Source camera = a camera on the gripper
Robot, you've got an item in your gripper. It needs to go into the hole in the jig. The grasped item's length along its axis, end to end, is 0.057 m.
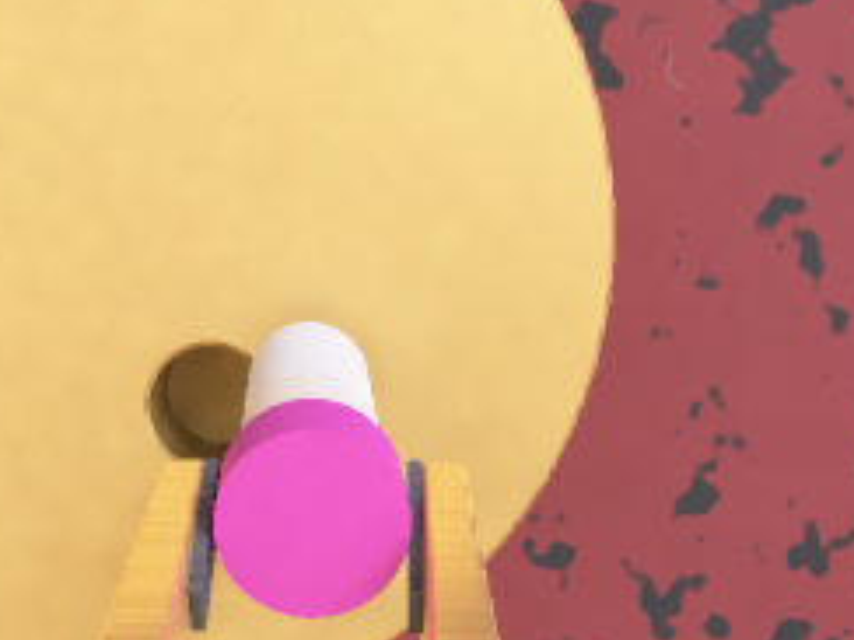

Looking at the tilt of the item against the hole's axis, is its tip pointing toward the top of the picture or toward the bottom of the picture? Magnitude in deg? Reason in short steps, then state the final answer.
Tip at (308, 379)
50 mm back along its center line: (312, 503)
If it were straight, that would be at (305, 429)
The difference has a component of 74.5 px toward the bottom of the picture
At about 11.53 px/mm, that's 74.5 / 11.53 = 6.5 mm
Its rear end leans asin(6.5 / 50) = 7° that way, so its tip points toward the top of the picture
Answer: up, 7 deg
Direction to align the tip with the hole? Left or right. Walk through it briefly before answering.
Tip at (308, 379), hole at (210, 408)
Gap along the axis ≈ 3.9 mm
Pushed straight in, it lands at (308, 376)
Its miss has a component of 98.6 px right
Scale that way ≈ 8.51 px/mm
Offset = 98.6 / 8.51 = 11.6 mm
Answer: left
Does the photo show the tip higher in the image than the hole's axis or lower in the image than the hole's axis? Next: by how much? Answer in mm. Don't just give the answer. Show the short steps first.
Tip at (308, 379), hole at (210, 408)
Gap along the axis ≈ 3.9 mm
Pushed straight in, it lands at (308, 376)
Its miss has a component of 31.0 px toward the top of the picture
Scale that way ≈ 8.49 px/mm
Offset = 31.0 / 8.49 = 3.7 mm
Answer: higher, 3.7 mm
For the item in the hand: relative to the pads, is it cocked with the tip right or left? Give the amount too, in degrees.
left, 3 deg
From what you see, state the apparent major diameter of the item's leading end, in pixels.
107 px
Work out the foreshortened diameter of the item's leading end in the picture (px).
104 px
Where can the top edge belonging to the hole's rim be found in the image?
(209, 346)
